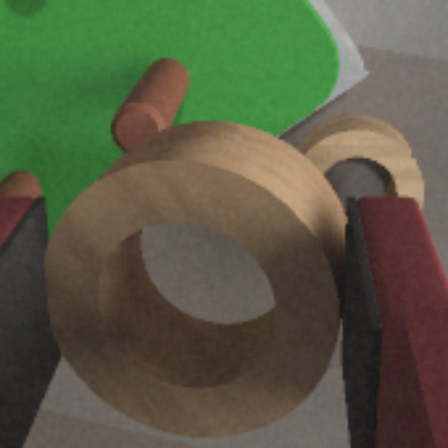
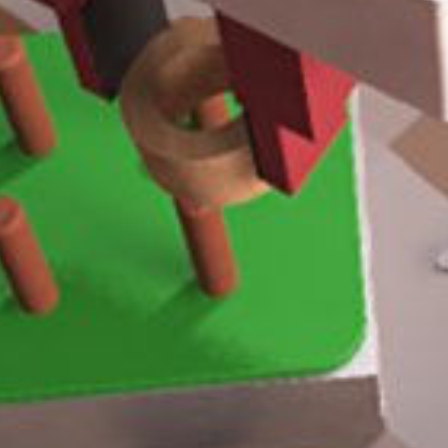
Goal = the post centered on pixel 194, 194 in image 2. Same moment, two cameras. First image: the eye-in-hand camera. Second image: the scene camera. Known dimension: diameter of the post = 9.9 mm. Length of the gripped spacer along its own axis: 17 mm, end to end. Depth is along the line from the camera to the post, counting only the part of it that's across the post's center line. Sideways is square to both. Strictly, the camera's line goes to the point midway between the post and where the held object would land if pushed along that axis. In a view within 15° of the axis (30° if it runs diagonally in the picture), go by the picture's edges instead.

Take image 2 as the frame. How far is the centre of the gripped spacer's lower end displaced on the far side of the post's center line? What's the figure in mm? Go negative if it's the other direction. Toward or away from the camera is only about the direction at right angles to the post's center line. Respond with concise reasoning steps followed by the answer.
Image 2: leading end at [225, 134], post at [194, 194]
Image 1: leading end at [218, 251], post at [137, 131]
Let g be the gap along the axis, d the offset away from image 2's camera, and s the offset to the right in image 2
s ≈ 9.6 mm
In image 2 it looks 9.9 mm out along the axis: 0.49 g + 0.87 d - 0.02 s = 9.9
In image 1 it looks 16.6 mm across the axis (right is positive): -0.98 d + 0.21 s = 16.6
Solving: g = 47.0 mm, d = -14.9 mm
Answer: -14.9
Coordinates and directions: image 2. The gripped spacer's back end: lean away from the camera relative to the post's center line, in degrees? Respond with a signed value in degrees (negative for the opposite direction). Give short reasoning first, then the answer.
Leading end at [225, 134]
10 mm back along its center line: [213, 106]
If it were straight, that would be at [219, 109]
The difference has a component of 4.7 px away from the camera
At about 4.32 px/mm, that's 4.7 / 4.32 = 1.1 mm
Its back end leans asin(1.1 / 10) = 6° that way, so its leading end points toward the camera
Answer: +6
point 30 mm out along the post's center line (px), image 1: [105, 185]
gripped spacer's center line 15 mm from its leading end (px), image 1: [189, 301]
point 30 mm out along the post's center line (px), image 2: [175, 126]
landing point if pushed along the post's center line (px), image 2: [251, 240]
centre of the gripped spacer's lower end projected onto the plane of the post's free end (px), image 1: [236, 149]
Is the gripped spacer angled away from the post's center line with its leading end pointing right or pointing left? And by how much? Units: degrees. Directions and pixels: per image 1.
right, 8°
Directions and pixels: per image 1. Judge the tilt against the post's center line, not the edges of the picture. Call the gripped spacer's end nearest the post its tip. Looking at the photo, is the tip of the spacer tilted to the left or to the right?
To the right.
